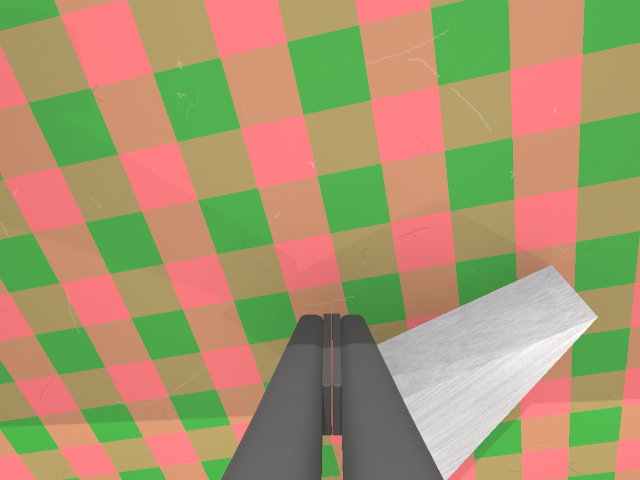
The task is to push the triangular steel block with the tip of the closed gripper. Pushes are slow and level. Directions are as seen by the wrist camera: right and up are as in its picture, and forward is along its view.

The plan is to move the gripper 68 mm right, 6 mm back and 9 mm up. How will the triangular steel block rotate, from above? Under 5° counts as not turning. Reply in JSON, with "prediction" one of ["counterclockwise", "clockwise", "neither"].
{"prediction": "clockwise"}

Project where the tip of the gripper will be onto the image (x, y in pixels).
(572, 308)

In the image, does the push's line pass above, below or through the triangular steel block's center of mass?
Above it

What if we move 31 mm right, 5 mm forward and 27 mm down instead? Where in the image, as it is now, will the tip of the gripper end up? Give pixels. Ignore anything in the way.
(432, 419)
